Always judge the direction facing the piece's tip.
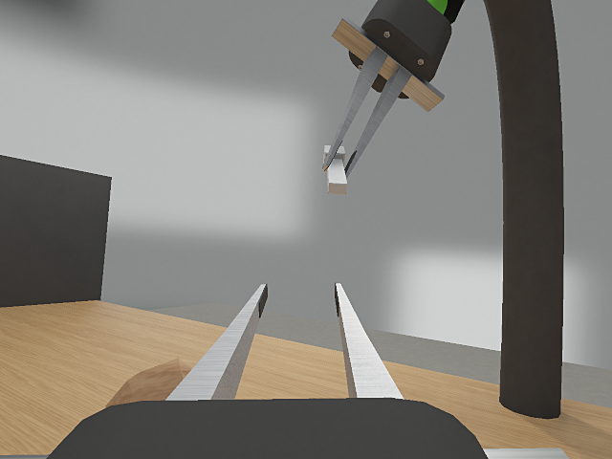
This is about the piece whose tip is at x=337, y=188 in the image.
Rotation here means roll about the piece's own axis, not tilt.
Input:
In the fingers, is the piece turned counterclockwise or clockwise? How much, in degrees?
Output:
31° counterclockwise
